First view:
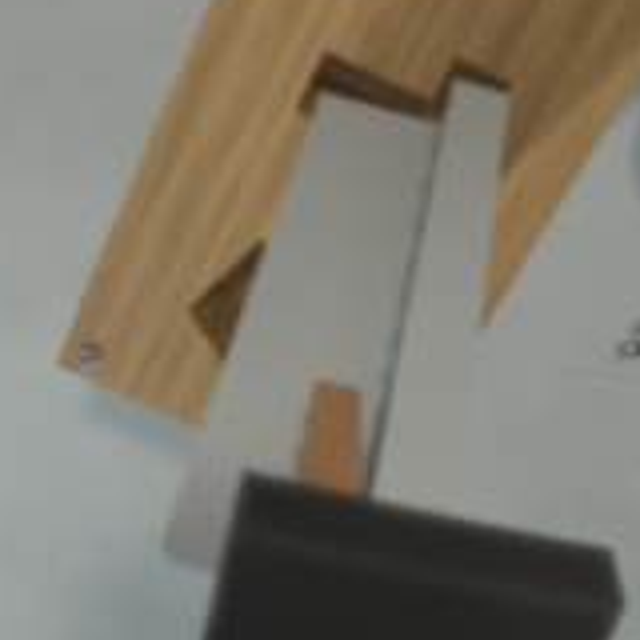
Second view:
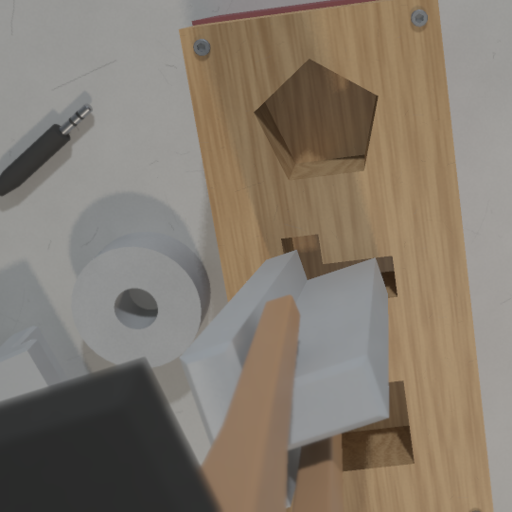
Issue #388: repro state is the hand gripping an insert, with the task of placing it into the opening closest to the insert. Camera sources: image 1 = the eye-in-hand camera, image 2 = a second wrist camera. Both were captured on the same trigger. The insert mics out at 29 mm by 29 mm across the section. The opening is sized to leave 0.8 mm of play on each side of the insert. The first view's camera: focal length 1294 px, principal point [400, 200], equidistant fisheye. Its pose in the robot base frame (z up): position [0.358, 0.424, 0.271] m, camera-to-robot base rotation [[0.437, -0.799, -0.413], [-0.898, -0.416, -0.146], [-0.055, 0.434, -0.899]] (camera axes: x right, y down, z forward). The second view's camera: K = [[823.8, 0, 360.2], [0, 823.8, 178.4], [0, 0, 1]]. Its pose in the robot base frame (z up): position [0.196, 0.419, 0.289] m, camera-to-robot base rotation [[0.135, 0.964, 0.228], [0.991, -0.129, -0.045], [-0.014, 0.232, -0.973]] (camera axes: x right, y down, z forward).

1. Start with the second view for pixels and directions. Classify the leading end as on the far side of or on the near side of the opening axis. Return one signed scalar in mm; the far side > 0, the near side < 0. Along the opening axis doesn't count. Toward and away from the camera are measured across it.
0.6
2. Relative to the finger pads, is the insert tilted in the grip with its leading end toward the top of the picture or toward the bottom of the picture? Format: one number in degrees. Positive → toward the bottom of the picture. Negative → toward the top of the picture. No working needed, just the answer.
16
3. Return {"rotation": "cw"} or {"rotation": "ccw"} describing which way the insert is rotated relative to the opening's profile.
{"rotation": "ccw"}
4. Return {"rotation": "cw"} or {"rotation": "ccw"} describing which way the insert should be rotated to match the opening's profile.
{"rotation": "cw"}
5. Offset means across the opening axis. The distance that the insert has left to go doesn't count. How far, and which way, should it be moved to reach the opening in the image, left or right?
2.3 mm right
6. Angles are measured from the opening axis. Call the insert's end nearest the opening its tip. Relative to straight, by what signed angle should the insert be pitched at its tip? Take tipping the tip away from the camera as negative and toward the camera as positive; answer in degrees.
+9°
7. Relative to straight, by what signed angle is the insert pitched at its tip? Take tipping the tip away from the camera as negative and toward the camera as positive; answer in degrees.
-9°
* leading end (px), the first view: [401, 139]
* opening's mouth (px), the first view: [390, 119]
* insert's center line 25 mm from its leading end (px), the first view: [379, 226]
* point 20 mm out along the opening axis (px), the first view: [382, 167]
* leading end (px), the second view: [332, 291]
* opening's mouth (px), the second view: [342, 282]
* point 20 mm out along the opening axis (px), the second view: [339, 309]
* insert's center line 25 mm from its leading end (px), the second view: [326, 312]
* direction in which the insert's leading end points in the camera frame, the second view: [0.03, -0.07, 1.00]
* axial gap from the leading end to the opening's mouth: 6.1 mm
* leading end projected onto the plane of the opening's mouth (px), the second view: [333, 283]
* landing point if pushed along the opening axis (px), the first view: [403, 125]
